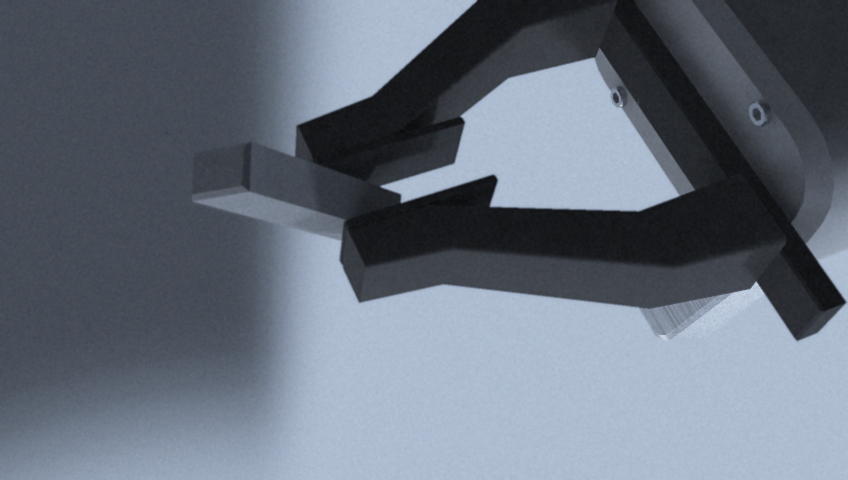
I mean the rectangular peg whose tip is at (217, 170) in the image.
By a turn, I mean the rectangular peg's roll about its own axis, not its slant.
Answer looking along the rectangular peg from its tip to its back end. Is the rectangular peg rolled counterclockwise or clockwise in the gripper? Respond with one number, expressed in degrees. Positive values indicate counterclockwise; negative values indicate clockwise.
-30
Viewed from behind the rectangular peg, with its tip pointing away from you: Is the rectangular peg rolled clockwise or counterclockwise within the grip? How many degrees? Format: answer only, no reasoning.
Counterclockwise, 30°
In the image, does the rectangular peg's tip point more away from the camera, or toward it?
Toward
